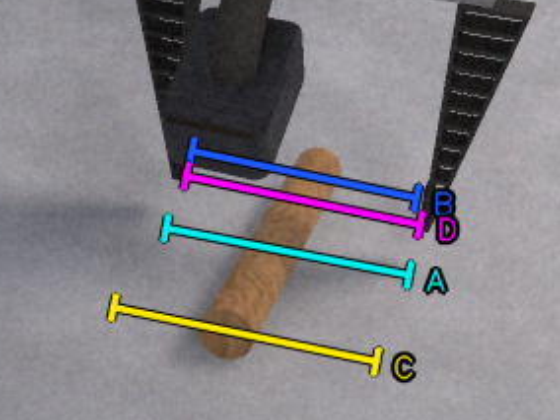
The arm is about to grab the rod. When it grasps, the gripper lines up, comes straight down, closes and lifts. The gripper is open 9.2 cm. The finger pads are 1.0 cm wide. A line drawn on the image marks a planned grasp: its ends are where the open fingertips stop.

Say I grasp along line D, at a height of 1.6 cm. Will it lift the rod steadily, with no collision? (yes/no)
no
